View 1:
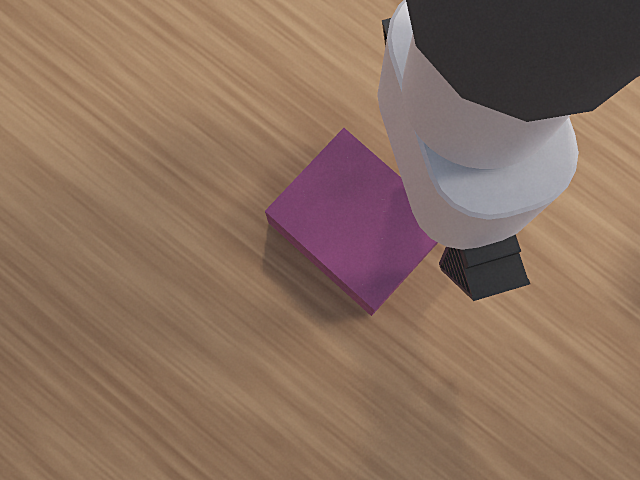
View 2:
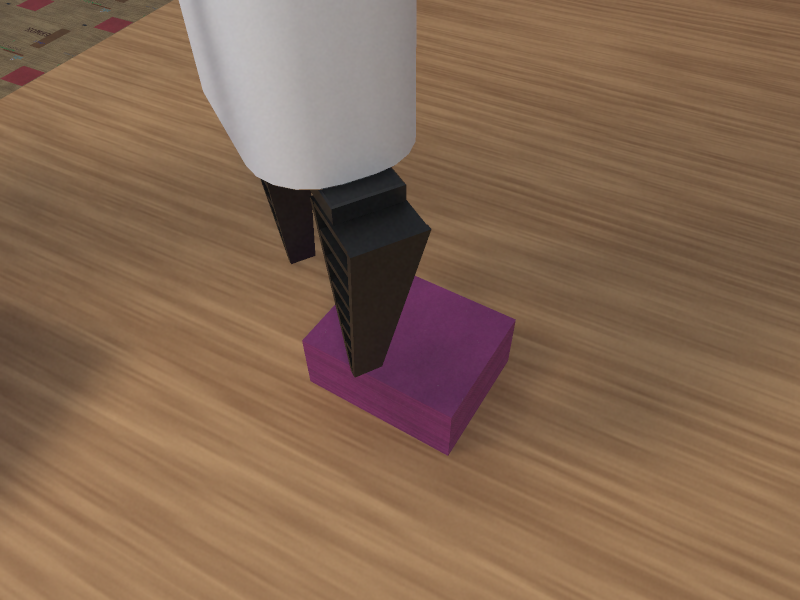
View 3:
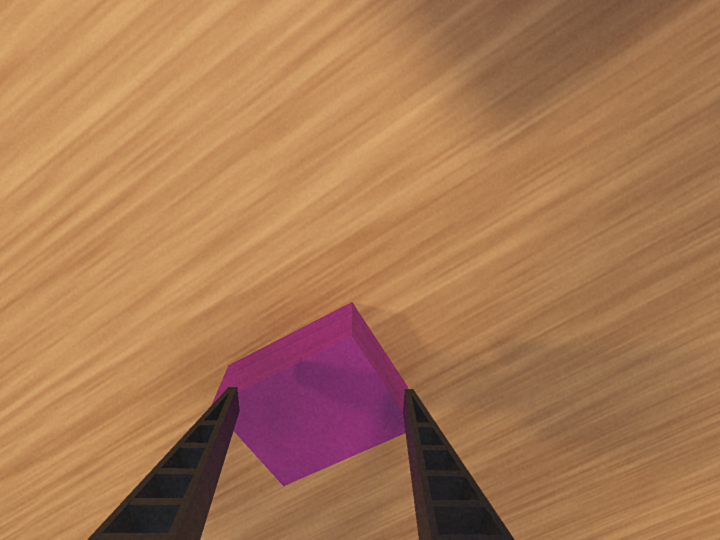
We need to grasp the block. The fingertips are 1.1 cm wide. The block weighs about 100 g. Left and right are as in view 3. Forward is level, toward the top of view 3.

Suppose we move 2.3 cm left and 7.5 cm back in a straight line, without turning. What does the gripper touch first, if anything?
Nothing
